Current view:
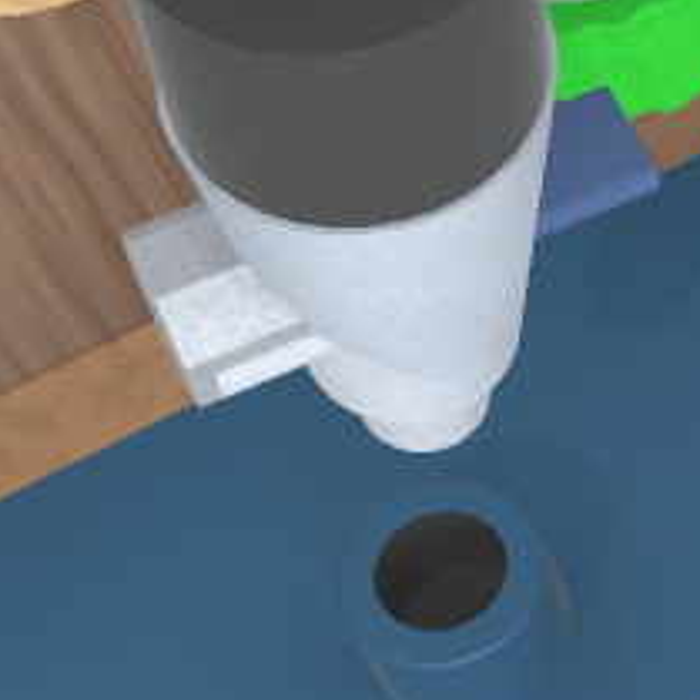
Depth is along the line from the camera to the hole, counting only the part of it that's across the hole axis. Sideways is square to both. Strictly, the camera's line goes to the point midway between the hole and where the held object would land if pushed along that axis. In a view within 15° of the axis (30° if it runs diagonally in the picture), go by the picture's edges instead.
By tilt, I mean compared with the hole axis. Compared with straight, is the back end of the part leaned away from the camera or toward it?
Toward the camera
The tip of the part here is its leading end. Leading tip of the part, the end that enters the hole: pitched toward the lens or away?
Away
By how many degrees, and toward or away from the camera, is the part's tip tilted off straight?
5 degrees, away from the camera.
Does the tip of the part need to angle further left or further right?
Further right
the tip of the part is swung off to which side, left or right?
left
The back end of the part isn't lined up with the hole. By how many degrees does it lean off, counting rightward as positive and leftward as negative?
+6°
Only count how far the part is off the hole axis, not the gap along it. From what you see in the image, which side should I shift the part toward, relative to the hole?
The left
